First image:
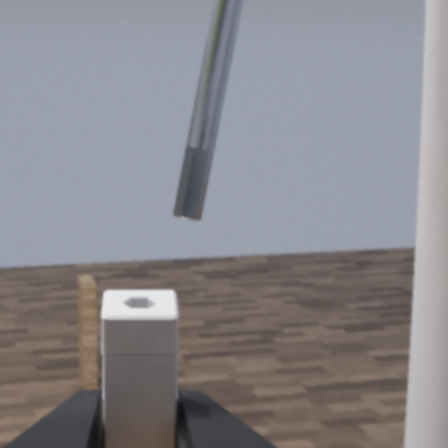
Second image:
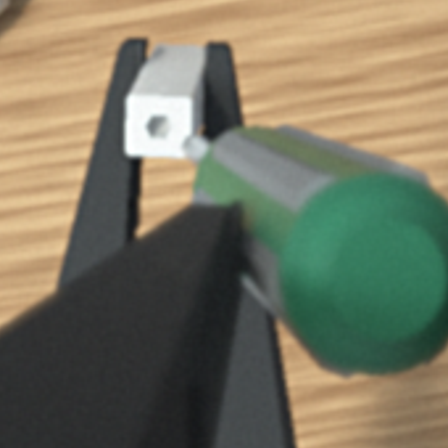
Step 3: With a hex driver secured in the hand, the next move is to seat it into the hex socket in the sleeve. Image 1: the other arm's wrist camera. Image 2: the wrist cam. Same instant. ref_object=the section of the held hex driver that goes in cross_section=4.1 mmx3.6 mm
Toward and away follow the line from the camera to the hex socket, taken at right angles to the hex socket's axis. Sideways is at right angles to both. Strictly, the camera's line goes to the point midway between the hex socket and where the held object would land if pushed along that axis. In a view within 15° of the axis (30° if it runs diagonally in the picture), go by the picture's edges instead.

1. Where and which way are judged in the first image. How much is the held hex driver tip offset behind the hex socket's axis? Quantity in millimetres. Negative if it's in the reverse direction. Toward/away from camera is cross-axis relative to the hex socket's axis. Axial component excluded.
1.2
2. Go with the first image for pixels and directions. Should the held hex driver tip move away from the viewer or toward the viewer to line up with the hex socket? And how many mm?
toward, 1.2 mm
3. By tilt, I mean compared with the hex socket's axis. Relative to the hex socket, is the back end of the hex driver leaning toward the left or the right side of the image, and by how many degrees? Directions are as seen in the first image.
Toward the right side, 10 degrees
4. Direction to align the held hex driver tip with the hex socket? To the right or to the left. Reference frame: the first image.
left
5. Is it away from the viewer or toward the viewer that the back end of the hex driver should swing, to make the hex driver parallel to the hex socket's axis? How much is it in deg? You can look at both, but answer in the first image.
toward, 15 degrees
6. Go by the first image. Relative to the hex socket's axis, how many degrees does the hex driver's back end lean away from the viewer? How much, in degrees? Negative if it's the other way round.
15
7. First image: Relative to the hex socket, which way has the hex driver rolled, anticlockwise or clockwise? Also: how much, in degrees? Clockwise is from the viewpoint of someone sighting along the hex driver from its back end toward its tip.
anticlockwise, 1 degree
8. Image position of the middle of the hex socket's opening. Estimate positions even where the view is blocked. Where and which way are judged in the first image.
(140, 302)
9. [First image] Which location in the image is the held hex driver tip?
(186, 218)
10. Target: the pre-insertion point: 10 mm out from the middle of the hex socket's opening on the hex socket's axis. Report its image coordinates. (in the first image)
(140, 236)
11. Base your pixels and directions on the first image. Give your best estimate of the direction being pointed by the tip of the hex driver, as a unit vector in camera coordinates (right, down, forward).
[-0.19, 0.98, 0.05]
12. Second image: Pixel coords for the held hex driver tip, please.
(192, 146)
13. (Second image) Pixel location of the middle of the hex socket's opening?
(159, 127)
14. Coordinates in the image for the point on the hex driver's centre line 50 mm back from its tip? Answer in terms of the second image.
(229, 172)
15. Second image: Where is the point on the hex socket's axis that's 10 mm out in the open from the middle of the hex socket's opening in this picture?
(151, 146)
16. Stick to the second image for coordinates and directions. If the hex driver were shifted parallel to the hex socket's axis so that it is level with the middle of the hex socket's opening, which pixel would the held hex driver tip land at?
(199, 123)
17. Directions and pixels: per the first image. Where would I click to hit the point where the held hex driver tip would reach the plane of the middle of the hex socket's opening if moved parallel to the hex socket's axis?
(185, 299)
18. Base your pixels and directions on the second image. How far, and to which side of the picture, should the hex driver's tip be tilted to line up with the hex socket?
6° to the right
